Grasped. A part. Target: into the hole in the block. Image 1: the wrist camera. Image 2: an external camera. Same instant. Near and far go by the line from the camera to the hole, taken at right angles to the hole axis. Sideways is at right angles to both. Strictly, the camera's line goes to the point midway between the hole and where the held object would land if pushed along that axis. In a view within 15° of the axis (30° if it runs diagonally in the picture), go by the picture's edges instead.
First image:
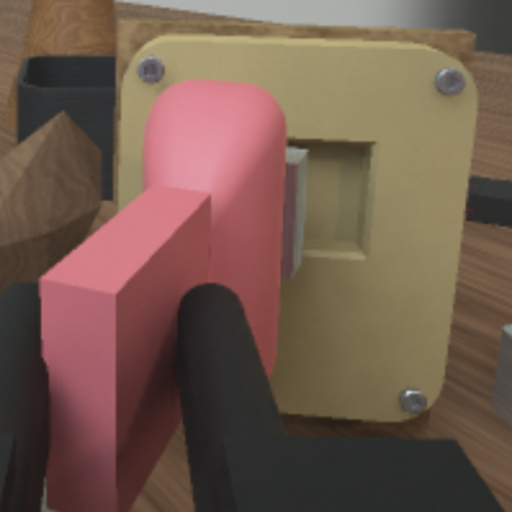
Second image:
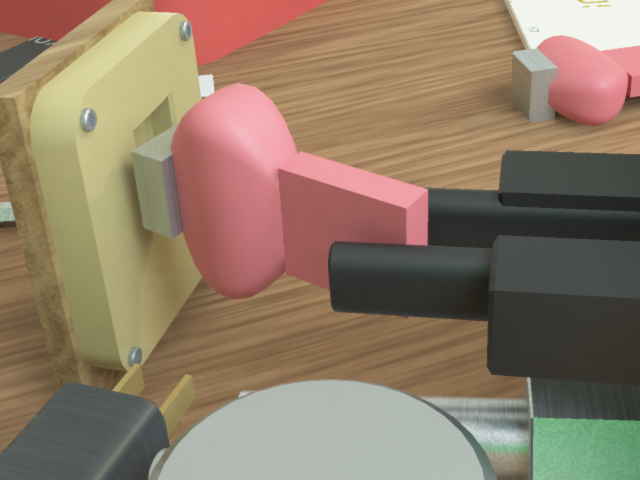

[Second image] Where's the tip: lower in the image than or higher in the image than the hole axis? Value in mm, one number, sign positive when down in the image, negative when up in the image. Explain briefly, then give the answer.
Tip at (165, 170), hole at (160, 153)
Gap along the axis ≈ 6.8 mm
Pushed straight in, it lands at (138, 168)
Its miss has a component of 16.6 px down in the image
Scale that way ≈ 4.17 px/mm
Offset = 16.6 / 4.17 = 4.0 mm
So: 4.0
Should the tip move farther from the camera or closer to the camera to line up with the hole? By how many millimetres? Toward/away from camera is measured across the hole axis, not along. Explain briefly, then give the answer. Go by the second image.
The second image: tip at (165, 170), hole at (160, 153)
The first image: tip at (249, 195), hole at (310, 198)
Let g be the gap along the axis, d the offset away from the second image's camera, and s the offset downward in the second image
s ≈ 4.0 mm
In the second image it looks 1.4 mm out along the axis: 0.91 g + 0.42 d = 1.4
In the first image it looks -4.7 mm out along the axis: 0.35 g + 0.79 d + 0.5 s = -4.7
Solving: g = 6.9 mm, d = -11.5 mm
So: Farther, 11.5 mm
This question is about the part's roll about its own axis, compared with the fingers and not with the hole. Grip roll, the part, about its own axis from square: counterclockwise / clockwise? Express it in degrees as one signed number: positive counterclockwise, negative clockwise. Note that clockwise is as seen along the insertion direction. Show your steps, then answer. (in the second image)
Across its tip, its midline runs from (159, 134) to (170, 205)
Square in the fingers, that would run from (159, 134) to (170, 205)
So it's rolled about 0°
So: 0
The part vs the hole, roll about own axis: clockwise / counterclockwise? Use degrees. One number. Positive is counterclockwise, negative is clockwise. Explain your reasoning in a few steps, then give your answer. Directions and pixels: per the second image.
Across its tip, its midline runs from (159, 134) to (170, 205)
Matched to the hole, that would run from (160, 133) to (169, 206)
So it's rolled about 1° counterclockwise
So: 1
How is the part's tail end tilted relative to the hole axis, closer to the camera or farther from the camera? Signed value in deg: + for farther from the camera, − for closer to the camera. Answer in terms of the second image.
-15
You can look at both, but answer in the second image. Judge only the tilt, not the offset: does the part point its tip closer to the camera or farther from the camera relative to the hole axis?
Farther
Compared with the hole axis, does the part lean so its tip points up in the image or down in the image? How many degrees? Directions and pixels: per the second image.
Up, 11 deg
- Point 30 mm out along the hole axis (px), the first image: (341, 263)
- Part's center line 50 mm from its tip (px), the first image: (144, 325)
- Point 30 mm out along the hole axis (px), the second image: (276, 162)
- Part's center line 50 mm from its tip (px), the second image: (343, 230)
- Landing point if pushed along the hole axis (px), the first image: (246, 184)
